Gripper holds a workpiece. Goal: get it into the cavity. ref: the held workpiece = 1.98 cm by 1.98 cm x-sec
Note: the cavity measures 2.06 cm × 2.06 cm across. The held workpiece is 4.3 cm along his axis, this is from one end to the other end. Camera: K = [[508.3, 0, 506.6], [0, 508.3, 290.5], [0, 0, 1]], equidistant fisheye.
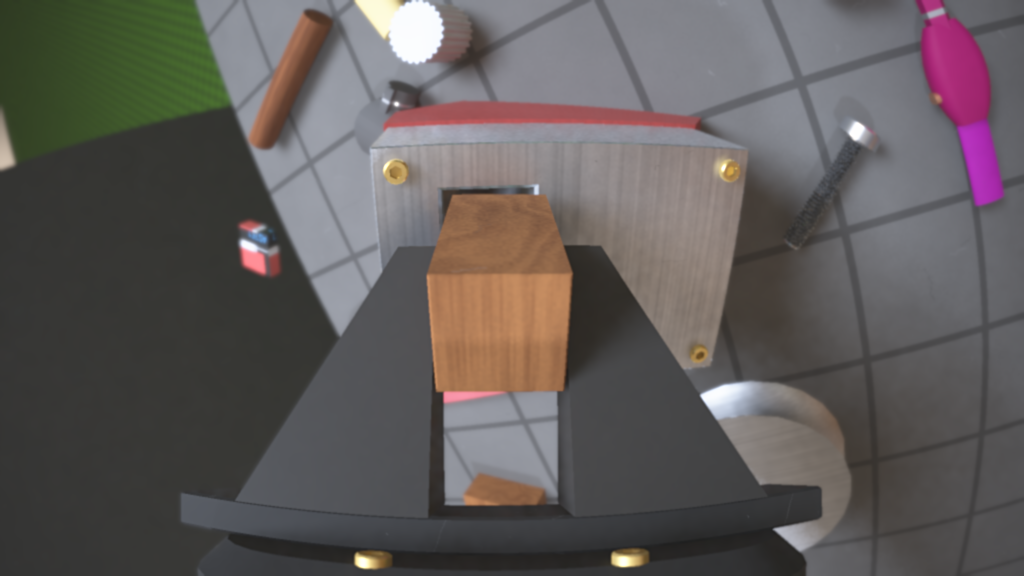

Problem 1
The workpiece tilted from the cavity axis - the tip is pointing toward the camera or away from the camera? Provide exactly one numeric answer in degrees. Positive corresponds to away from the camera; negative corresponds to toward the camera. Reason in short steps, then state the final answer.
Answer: Tip at x=499, y=237
30 mm back along its center line: x=499, y=298
If it were straight, that would be at x=516, y=298
The difference has a component of 3.4 px toward the camera
At about 5.37 px/mm, that's 3.4 / 5.37 = 0.6 mm
Its tail end leans asin(0.6 / 30) = 1° that way, so its tip points away from the camera
Answer: 1

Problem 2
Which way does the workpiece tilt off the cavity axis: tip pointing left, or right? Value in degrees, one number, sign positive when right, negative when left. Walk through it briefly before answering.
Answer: Tip at x=499, y=237
30 mm back along its center line: x=499, y=298
If it were straight, that would be at x=516, y=298
The difference has a component of 16.0 px left
At about 6.04 px/mm, that's 16.0 / 6.04 = 2.6 mm
Its tail end leans asin(2.6 / 30) = 5° that way, so its tip points right
Answer: 5

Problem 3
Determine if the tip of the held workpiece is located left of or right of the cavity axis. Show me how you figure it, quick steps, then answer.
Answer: Tip at x=499, y=237, cavity at x=488, y=233
Gap along the axis ≈ 3.2 mm
Pushed straight in, it lands at x=498, y=233
Its miss has a component of 9.1 px right
Scale that way ≈ 4.45 px/mm
Offset = 9.1 / 4.45 = 2.0 mm
Answer: right
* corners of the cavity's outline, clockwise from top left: x=441, y=190, x=535, y=187, x=533, y=273, x=445, y=277
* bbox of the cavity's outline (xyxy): [441, 187, 535, 277]
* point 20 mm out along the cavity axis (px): x=496, y=268
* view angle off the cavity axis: 20°
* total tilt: 5°
